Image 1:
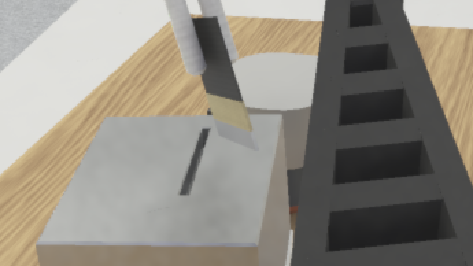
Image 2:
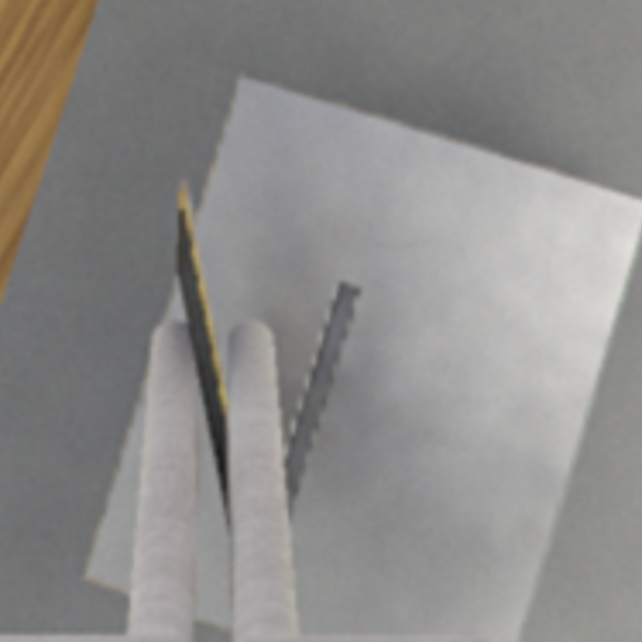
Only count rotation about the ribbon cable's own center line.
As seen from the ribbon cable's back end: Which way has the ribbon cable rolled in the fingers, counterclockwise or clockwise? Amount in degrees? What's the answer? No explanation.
11 degrees counterclockwise

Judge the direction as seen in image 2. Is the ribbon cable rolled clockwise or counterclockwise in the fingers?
Counterclockwise

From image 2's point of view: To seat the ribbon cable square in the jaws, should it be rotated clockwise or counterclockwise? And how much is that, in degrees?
11 degrees clockwise

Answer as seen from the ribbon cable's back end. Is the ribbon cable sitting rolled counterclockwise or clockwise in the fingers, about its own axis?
Counterclockwise
